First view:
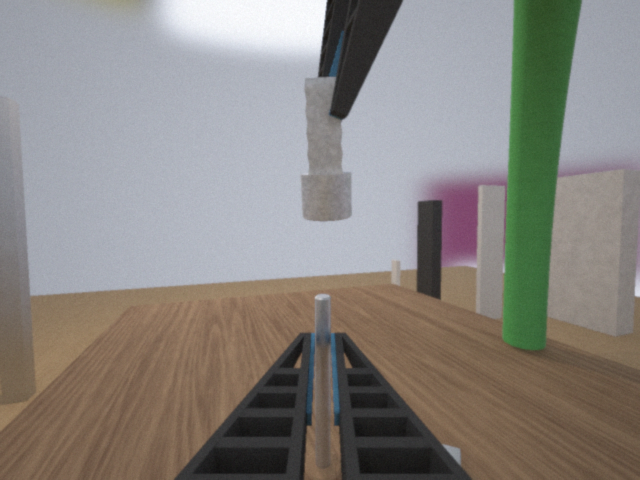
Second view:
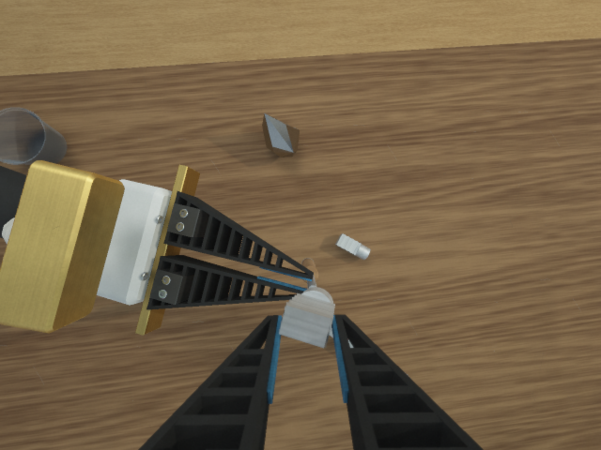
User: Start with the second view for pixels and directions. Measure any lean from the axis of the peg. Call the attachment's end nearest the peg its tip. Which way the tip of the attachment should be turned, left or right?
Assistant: It should be turned to the left.
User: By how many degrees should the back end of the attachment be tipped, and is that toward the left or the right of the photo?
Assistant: 7.9°, toward the right.
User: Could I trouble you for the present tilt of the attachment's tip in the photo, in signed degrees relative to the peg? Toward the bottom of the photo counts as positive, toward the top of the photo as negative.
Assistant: +3.9°
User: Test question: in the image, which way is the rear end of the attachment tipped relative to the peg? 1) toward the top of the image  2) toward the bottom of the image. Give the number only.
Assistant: 1
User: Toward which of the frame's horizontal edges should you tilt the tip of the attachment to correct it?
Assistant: Toward the top edge
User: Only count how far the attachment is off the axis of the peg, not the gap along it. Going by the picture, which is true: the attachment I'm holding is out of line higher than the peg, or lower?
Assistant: lower
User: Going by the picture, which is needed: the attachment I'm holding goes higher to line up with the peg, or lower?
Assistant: higher
